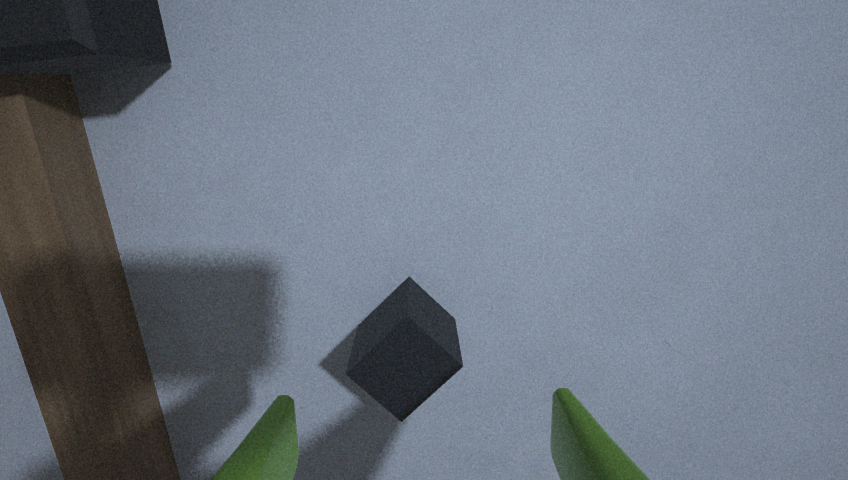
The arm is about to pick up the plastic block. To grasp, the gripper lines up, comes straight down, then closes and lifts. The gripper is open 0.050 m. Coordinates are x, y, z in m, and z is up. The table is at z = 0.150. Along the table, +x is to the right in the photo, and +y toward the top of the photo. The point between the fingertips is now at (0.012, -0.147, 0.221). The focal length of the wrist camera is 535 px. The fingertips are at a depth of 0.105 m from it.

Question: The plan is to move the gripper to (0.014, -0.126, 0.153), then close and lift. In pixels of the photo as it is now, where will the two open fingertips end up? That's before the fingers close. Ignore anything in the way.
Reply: (346, 234) and (508, 230)

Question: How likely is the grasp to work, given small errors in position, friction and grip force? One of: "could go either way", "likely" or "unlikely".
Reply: unlikely
